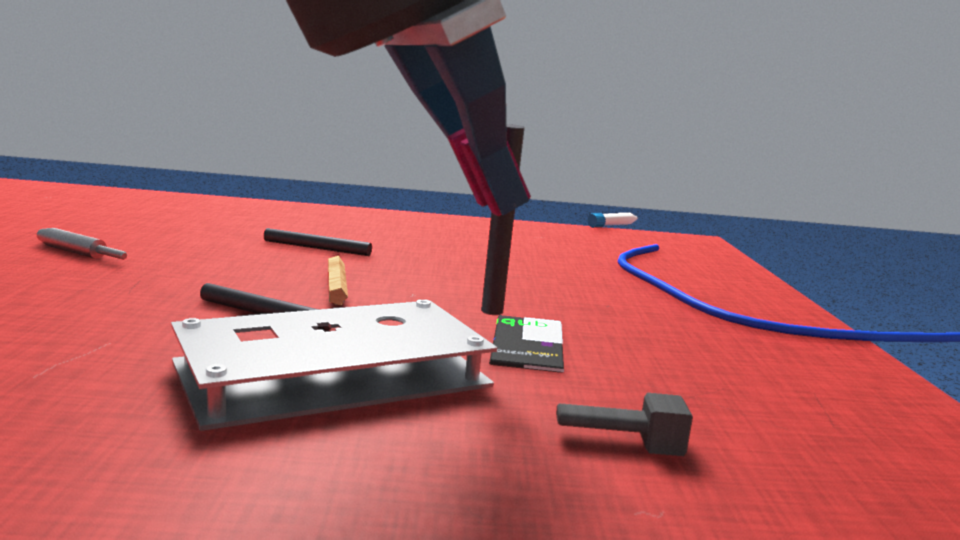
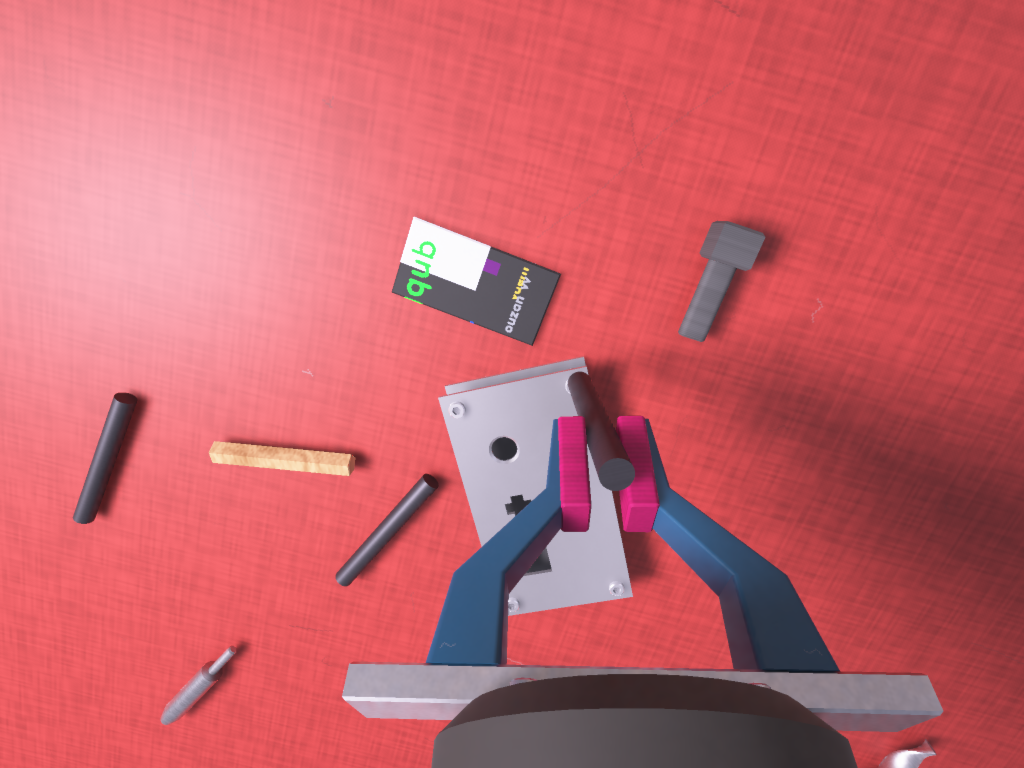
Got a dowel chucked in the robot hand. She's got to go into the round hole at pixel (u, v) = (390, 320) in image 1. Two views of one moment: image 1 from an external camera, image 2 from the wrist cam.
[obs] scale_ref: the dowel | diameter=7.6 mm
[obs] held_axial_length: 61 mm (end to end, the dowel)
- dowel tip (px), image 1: (492, 311)
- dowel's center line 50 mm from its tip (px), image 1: (508, 162)
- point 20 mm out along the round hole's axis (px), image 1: (393, 266)
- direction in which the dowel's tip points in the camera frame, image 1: [-0.10, 0.94, 0.32]
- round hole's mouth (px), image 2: (504, 450)
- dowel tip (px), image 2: (579, 382)
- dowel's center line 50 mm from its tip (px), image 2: (607, 450)
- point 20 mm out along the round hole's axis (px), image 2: (499, 476)
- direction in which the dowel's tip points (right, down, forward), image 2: [0.00, -0.31, 0.95]
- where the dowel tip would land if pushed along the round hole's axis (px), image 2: (577, 372)
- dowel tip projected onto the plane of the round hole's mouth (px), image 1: (489, 344)
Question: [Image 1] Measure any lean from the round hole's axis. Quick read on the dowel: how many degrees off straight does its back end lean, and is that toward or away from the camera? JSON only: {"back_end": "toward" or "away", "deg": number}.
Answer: {"back_end": "toward", "deg": 3.4}
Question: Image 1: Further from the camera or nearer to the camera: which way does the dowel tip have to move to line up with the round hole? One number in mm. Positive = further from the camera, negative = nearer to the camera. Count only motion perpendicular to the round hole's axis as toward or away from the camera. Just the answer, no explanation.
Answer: 16.8
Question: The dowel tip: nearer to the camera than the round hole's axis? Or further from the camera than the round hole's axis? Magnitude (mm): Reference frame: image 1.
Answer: nearer, 16.8 mm
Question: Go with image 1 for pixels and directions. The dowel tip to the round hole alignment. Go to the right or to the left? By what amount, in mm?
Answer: left, 34.6 mm
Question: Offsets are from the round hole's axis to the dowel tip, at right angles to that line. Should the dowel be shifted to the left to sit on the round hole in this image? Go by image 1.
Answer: Yes
